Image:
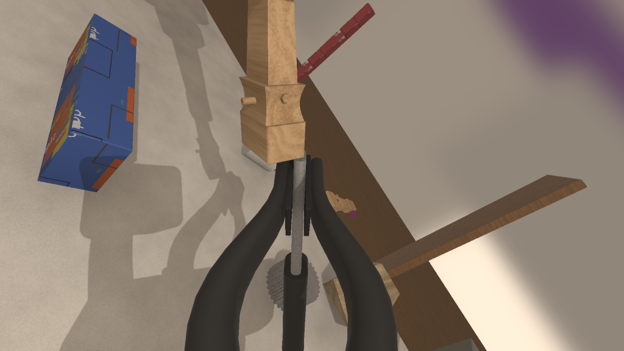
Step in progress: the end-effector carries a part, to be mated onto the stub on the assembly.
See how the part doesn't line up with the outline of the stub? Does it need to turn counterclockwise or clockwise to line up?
clockwise
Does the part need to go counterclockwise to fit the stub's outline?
No
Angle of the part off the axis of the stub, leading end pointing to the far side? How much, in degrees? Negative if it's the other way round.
3.5
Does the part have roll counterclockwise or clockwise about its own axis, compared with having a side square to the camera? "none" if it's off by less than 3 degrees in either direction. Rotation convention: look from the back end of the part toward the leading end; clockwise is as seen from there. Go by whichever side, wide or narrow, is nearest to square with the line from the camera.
Counterclockwise
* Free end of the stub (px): [300, 155]
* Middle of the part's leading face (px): [271, 149]
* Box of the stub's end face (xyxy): [293, 149, 306, 161]
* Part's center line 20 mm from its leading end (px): [271, 96]
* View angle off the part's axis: 68.5 degrees
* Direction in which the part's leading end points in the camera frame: [-0.05, 0.89, 0.44]
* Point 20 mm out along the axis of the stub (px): [302, 102]
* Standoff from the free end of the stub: 1.7 mm
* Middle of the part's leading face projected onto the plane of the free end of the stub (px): [271, 154]
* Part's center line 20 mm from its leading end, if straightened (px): [271, 96]
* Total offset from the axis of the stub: 11.0 mm
